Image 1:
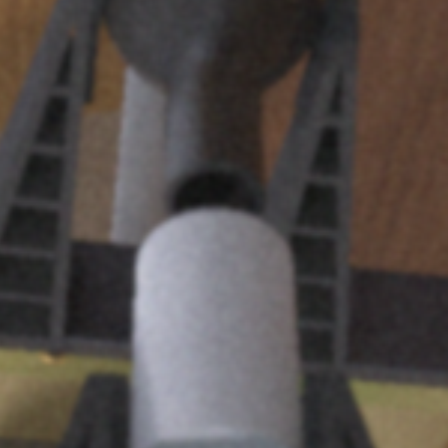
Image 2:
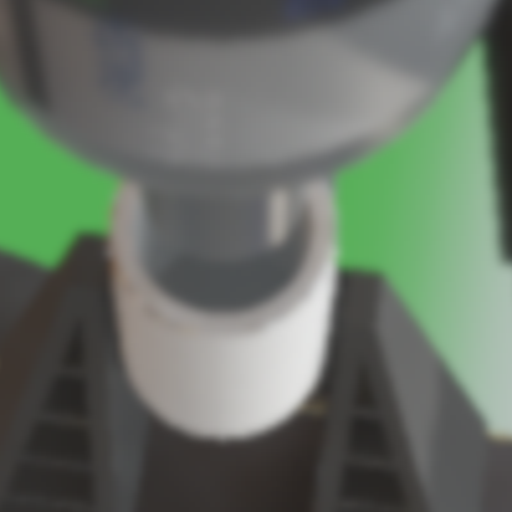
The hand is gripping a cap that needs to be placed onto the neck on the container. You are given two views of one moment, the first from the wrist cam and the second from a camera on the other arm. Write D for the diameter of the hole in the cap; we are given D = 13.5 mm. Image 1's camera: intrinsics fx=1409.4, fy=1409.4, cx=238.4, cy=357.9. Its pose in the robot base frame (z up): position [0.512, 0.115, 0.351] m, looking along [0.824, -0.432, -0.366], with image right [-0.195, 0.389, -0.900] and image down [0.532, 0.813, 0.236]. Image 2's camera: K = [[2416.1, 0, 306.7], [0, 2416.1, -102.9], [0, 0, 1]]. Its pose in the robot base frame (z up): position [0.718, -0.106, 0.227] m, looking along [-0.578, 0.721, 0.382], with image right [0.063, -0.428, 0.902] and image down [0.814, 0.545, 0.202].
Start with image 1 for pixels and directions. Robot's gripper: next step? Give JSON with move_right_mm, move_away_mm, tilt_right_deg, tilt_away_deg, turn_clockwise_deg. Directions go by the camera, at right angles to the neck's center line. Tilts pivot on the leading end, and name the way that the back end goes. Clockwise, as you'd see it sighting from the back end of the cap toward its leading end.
{"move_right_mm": 0.0, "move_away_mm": 0.0, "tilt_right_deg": 0, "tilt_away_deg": 0, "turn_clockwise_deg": 0}
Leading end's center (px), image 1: [215, 265]
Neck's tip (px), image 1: [214, 203]
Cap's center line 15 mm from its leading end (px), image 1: [216, 368]
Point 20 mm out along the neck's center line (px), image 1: [215, 330]
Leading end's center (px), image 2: [222, 226]
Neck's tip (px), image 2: [222, 179]
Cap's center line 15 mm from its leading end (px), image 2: [223, 286]
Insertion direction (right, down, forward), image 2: [0.03, -0.44, -0.90]
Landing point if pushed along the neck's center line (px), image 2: [222, 179]
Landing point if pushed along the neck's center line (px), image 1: [214, 203]
